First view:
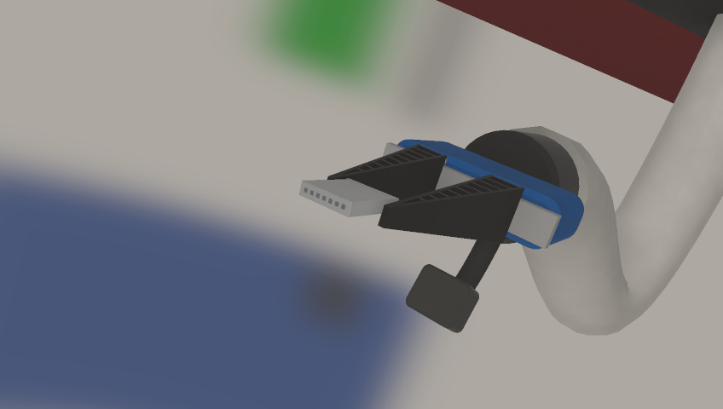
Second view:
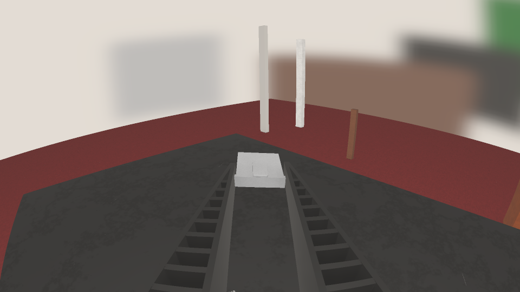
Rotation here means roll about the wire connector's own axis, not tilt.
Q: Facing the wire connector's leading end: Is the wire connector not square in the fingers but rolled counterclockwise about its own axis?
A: yes
